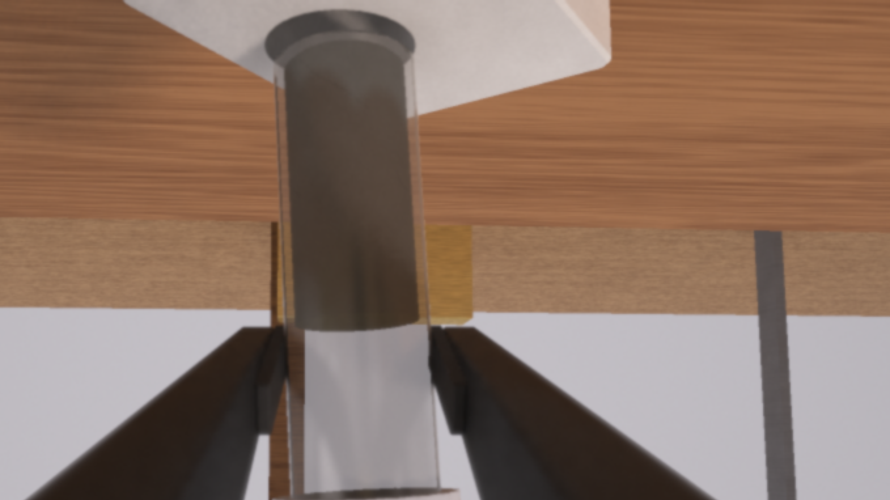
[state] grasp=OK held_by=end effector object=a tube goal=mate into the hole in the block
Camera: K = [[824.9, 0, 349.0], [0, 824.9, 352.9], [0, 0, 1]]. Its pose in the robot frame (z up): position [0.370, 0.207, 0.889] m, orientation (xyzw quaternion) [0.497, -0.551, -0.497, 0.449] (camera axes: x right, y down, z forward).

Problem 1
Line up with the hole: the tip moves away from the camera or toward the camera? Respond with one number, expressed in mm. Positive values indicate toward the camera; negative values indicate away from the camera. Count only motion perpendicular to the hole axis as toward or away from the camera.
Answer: -1
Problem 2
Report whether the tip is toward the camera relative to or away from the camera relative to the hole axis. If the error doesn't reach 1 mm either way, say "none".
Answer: none
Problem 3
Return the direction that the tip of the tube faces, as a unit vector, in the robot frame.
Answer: [0.00, 0.05, -1.00]
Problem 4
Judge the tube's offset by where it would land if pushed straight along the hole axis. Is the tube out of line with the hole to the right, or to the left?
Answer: right
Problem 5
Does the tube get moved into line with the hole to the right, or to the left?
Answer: left
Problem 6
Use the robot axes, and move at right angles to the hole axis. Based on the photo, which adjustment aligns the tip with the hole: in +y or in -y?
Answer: +y
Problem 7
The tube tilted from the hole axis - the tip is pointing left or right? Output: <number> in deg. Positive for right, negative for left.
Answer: -3
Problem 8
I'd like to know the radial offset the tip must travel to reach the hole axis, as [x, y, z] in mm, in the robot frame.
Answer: [-0.5, 0.7, 0.0]
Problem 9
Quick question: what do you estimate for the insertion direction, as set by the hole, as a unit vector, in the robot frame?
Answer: [0.00, 0.00, -1.00]
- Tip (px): [343, 61]
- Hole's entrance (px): [340, 48]
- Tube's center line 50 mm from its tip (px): [358, 350]
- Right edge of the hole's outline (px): [415, 48]
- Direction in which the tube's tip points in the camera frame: [-0.05, -0.99, 0.11]
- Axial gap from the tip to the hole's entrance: 3 mm
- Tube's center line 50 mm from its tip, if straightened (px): [343, 350]
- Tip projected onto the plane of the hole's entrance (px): [343, 46]
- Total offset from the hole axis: 1 mm
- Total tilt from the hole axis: 3°
